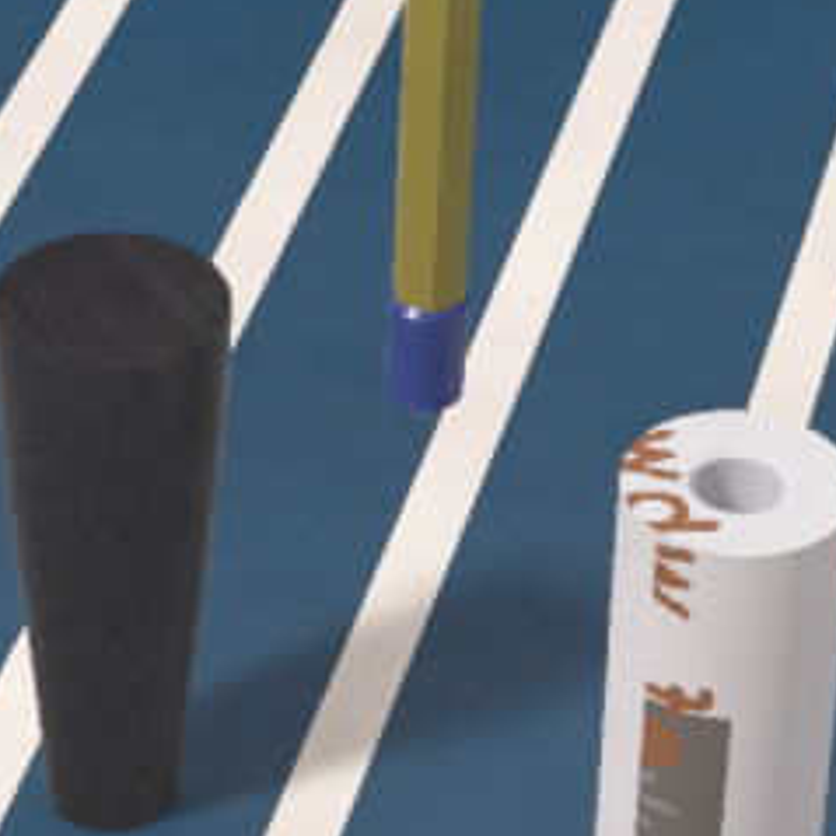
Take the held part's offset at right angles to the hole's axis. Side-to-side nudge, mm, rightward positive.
30 mm
